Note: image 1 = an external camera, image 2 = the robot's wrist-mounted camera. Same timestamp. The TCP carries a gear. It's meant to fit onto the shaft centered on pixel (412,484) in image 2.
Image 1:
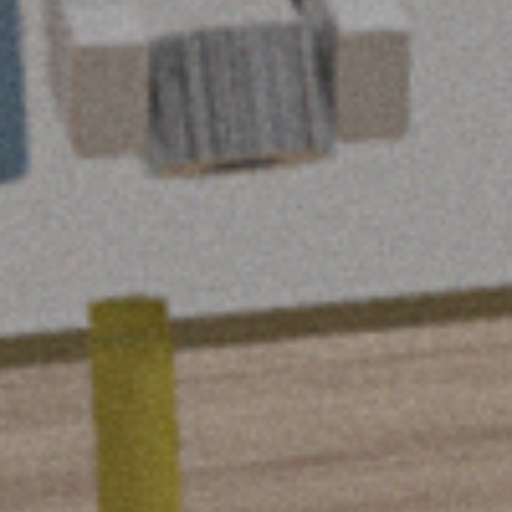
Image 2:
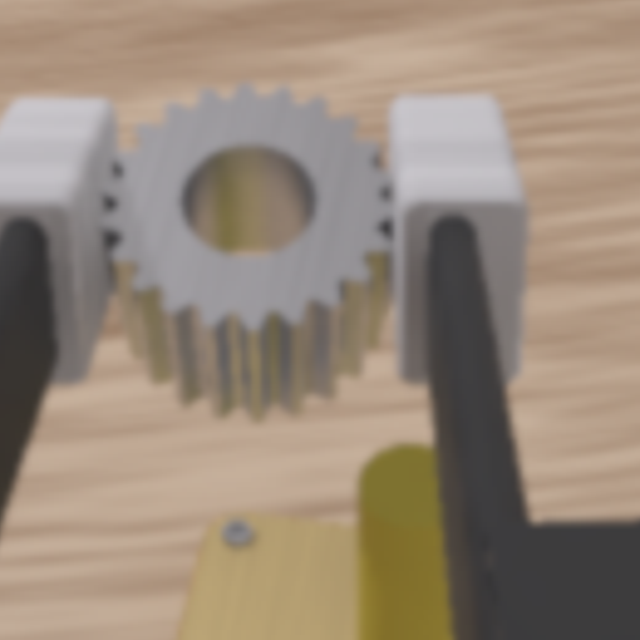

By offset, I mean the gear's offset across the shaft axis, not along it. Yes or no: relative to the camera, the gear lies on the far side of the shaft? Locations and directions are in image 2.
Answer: Yes

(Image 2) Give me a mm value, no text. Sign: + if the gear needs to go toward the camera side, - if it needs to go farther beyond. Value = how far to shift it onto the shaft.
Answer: 3.8

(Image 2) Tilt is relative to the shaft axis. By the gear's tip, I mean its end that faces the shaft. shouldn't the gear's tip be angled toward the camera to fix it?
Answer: yes

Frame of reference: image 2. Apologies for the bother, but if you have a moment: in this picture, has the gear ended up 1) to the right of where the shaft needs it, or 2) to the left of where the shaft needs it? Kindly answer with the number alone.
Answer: 2
